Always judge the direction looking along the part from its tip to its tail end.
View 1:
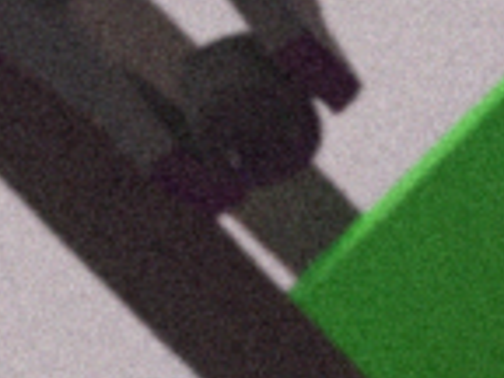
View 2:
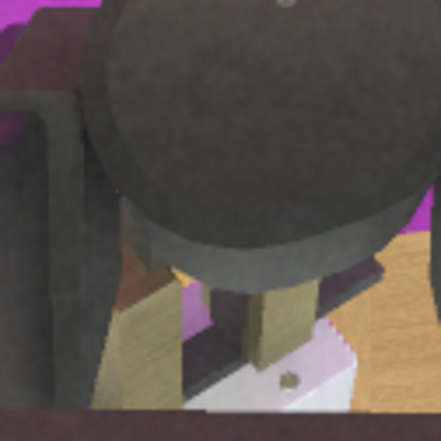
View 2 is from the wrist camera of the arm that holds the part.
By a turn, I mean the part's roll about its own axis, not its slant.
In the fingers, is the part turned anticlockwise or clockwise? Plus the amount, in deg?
19° clockwise
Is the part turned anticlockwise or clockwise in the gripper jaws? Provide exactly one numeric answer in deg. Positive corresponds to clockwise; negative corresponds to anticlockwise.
+19
